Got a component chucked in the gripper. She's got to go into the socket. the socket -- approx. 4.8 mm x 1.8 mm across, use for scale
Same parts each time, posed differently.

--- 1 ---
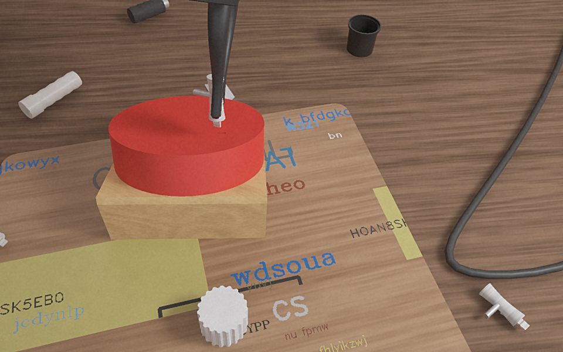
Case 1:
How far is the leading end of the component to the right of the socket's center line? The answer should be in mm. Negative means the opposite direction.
-2
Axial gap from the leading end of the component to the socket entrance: 8 mm

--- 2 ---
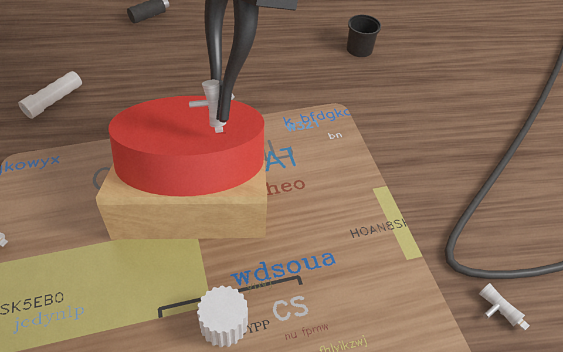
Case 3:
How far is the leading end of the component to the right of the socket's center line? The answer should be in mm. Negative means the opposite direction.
-1
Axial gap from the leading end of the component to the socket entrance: 5 mm

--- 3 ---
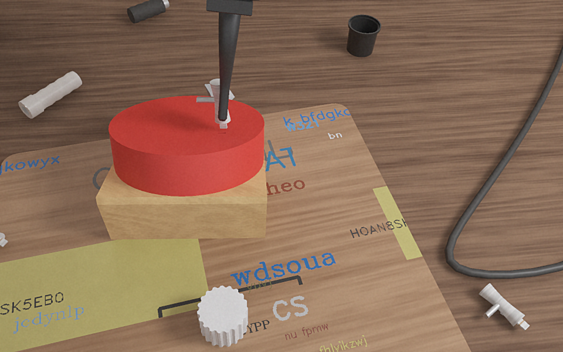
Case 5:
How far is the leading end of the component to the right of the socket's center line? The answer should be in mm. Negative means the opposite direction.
1
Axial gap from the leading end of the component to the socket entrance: 2 mm

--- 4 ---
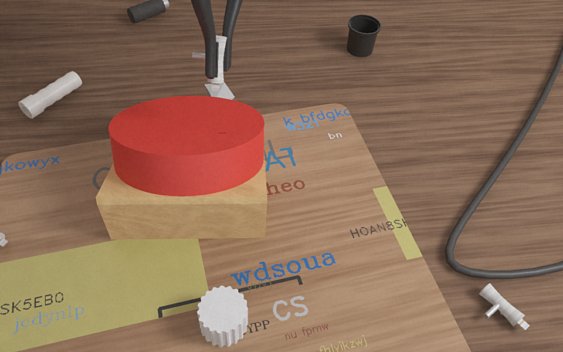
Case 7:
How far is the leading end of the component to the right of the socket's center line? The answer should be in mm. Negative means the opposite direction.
-3
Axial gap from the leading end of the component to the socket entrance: 26 mm

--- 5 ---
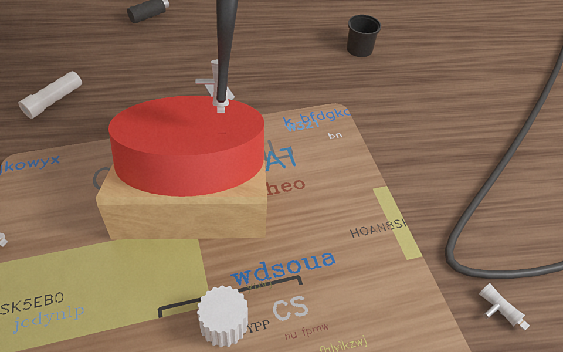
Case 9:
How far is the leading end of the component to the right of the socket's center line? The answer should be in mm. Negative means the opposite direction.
0
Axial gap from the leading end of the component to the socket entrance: 13 mm

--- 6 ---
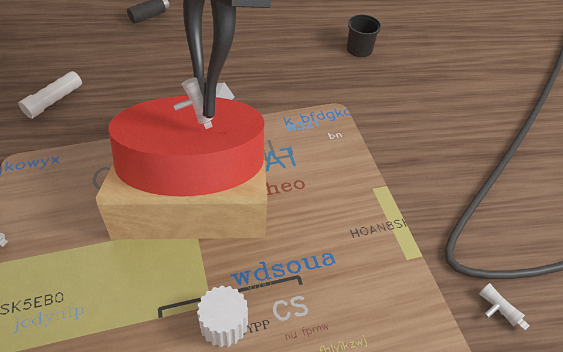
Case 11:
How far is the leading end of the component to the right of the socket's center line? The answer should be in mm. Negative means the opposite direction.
-7
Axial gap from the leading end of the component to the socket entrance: 4 mm

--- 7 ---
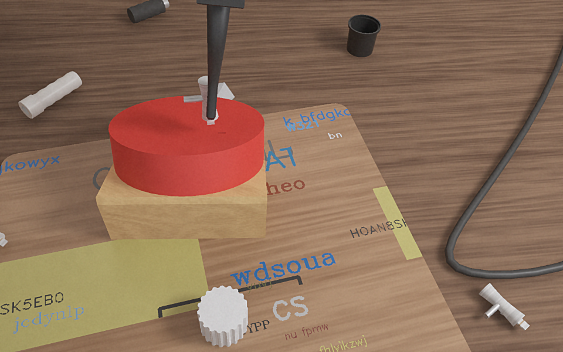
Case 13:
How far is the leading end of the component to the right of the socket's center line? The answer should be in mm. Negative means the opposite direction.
-6
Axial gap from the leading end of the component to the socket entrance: 6 mm

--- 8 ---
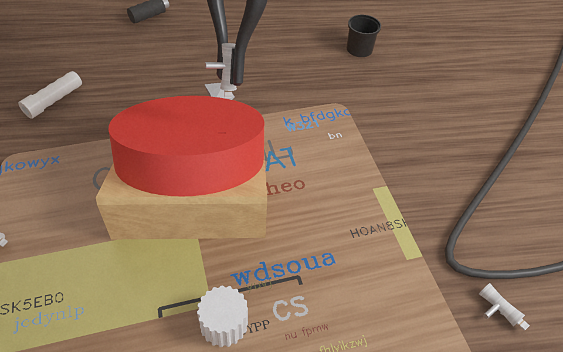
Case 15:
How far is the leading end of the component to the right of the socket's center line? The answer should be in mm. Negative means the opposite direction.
4
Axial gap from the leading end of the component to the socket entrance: 22 mm
